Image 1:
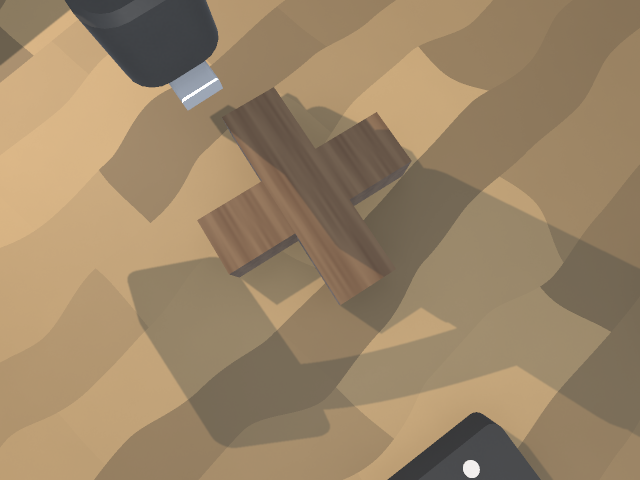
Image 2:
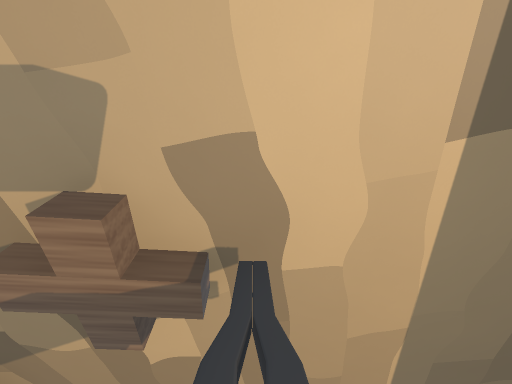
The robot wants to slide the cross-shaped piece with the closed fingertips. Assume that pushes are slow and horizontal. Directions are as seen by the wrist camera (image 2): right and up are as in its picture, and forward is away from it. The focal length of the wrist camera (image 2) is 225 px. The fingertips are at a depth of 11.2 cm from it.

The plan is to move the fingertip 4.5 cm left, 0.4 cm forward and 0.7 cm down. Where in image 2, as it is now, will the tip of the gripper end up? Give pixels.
[166, 281]

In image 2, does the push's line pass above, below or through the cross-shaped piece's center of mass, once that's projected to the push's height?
Through it

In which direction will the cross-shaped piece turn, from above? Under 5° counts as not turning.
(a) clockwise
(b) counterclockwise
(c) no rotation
c
